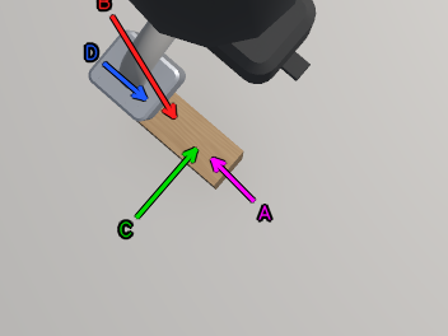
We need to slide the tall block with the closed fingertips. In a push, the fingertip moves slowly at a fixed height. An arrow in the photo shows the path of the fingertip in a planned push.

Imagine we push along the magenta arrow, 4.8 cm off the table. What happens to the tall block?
It slides along with almost no turn.
